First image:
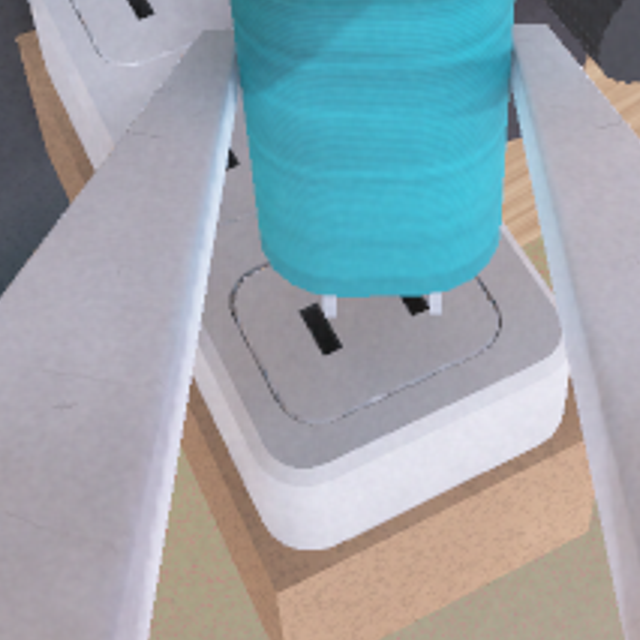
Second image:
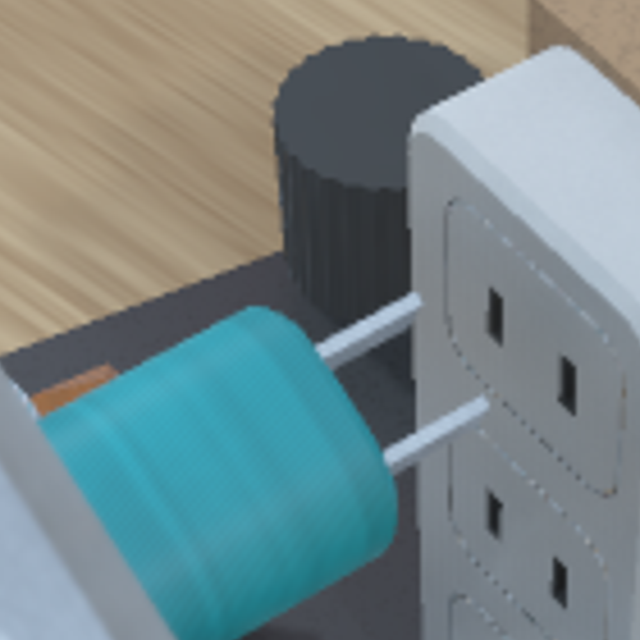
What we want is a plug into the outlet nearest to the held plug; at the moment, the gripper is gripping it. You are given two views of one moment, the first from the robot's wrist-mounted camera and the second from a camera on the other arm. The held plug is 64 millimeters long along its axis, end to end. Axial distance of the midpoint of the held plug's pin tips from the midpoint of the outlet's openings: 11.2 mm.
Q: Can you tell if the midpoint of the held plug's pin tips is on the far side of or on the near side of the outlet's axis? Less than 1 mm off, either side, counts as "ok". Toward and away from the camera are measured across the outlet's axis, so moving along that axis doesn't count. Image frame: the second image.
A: Near side
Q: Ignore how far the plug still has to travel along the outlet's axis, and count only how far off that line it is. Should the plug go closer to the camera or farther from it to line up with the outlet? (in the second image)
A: Farther
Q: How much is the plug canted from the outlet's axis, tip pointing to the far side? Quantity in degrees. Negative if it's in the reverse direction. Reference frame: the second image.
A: -1
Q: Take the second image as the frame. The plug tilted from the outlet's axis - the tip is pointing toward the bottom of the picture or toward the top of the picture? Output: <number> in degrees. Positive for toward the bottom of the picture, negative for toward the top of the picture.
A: -1
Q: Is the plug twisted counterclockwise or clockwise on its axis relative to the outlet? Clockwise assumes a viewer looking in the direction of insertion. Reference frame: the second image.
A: Clockwise
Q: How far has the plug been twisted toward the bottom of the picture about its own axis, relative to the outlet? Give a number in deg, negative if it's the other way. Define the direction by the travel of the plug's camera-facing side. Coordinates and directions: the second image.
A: 26
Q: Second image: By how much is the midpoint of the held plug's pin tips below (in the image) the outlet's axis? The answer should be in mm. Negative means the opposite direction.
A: -3.4
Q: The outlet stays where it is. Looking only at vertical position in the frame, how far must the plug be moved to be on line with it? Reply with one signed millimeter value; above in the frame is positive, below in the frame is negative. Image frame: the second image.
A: -3.4 mm
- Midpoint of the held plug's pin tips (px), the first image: (382, 295)
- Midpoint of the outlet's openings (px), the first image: (364, 309)
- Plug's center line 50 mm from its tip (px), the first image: (373, 11)
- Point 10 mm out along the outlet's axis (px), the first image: (362, 265)
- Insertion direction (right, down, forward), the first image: [0.02, 0.70, 0.71]
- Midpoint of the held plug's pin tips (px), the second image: (448, 359)
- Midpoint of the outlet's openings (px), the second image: (531, 350)
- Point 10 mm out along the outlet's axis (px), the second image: (457, 391)
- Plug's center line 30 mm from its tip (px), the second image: (209, 493)
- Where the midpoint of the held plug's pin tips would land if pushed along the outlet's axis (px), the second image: (533, 312)
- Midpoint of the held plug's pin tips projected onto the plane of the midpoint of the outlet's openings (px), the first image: (383, 344)
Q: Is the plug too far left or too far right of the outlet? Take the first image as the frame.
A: right
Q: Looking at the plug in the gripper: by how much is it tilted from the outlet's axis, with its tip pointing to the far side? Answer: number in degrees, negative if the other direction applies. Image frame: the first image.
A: -1
